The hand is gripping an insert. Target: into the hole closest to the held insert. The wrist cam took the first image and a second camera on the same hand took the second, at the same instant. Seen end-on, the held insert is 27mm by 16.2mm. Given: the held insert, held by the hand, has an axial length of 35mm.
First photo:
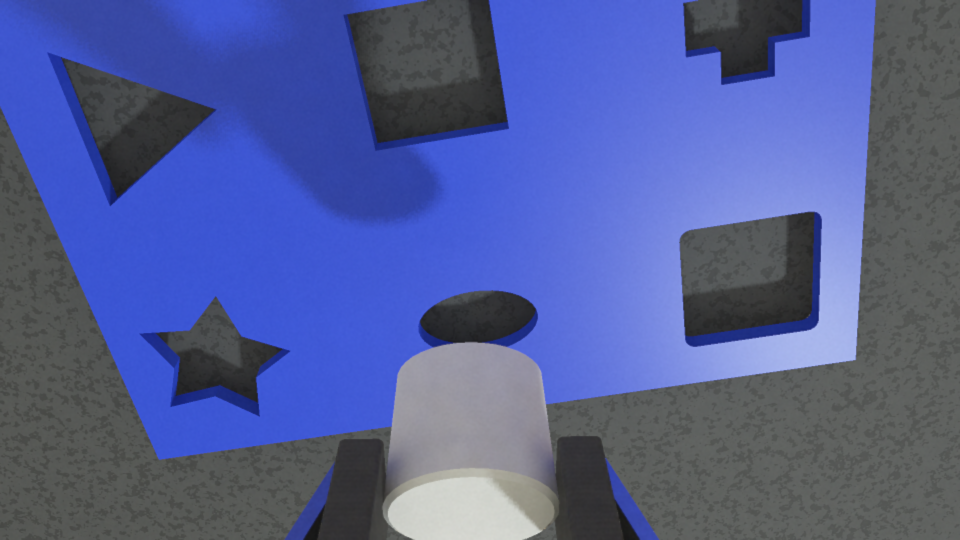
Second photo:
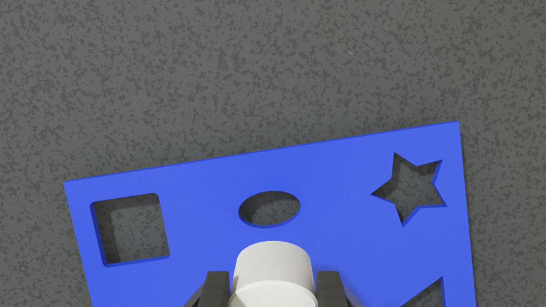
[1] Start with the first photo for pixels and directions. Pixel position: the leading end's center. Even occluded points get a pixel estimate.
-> (469, 376)

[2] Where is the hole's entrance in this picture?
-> (477, 322)

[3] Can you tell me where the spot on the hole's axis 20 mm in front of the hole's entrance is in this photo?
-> (479, 374)

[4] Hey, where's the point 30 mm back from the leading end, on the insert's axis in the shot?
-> (471, 488)

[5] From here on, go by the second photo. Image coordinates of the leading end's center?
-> (273, 261)

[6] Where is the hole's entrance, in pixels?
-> (269, 209)

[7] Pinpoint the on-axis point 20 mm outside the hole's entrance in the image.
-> (268, 224)

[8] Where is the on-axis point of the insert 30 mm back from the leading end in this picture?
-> (273, 299)

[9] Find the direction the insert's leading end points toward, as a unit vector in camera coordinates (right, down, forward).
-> [0.01, -0.17, 0.99]

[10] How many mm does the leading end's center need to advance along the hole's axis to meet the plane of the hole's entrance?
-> 34 mm

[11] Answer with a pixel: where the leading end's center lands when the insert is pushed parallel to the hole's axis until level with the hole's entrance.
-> (274, 230)

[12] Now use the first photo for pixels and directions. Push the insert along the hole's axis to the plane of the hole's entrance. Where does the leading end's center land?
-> (468, 286)

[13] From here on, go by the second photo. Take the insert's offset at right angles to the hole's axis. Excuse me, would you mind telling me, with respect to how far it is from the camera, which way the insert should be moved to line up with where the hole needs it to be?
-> Nearer the camera

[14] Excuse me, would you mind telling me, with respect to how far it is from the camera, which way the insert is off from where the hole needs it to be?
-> Too far from the camera

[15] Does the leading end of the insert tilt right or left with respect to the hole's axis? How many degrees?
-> 0 degrees

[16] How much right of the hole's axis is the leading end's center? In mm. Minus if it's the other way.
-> 2

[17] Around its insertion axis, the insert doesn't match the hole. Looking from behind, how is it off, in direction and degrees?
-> Clockwise by 9°
